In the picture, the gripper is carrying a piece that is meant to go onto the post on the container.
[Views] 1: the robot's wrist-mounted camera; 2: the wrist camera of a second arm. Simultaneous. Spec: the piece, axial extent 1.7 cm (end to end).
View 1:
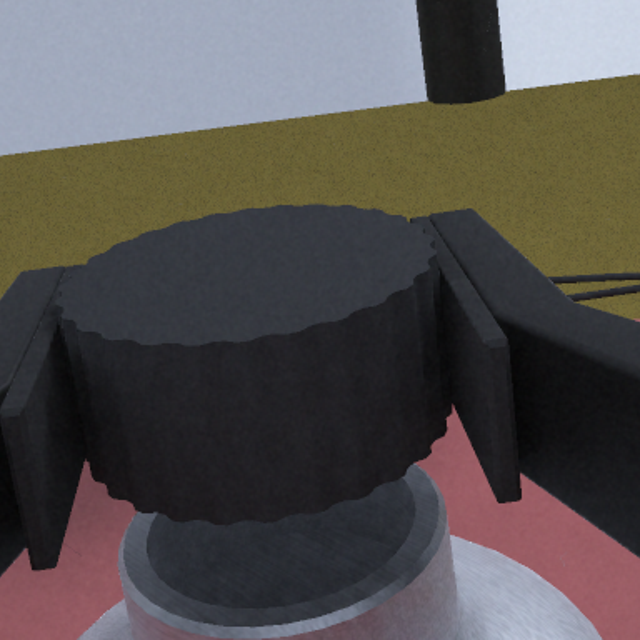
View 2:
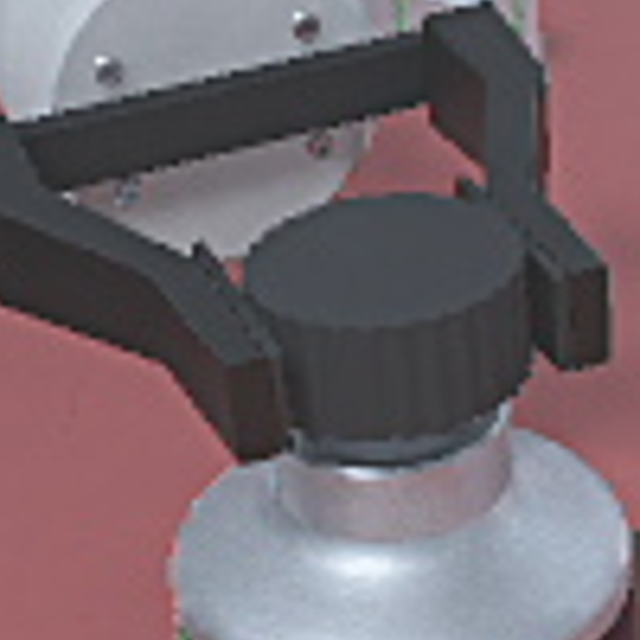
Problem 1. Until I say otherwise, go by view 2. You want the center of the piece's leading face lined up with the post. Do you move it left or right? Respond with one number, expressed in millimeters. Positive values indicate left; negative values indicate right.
1
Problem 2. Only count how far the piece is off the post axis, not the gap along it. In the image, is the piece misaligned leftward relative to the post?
No
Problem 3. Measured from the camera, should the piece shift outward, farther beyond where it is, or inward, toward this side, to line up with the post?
Outward
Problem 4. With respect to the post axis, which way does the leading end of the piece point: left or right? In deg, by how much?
right, 1°
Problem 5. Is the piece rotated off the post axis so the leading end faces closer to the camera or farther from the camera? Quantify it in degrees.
closer, 1°
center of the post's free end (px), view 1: (280, 517)
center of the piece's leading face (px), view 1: (268, 414)
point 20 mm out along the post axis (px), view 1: (249, 335)
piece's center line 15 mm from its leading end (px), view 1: (248, 280)
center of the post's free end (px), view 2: (388, 404)
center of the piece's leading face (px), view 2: (393, 365)
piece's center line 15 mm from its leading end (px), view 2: (383, 268)
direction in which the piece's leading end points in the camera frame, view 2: [0.09, 0.89, 0.44]
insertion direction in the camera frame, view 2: [0.07, 0.89, 0.45]
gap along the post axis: 9 mm
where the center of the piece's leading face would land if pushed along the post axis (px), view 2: (398, 421)
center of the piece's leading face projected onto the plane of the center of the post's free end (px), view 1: (281, 491)
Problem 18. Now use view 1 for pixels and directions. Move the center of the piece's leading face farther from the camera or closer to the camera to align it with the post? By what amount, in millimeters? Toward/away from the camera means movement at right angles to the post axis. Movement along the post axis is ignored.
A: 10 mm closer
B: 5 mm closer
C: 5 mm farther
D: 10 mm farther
B
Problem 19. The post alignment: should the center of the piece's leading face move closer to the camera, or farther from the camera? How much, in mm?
closer, 5 mm
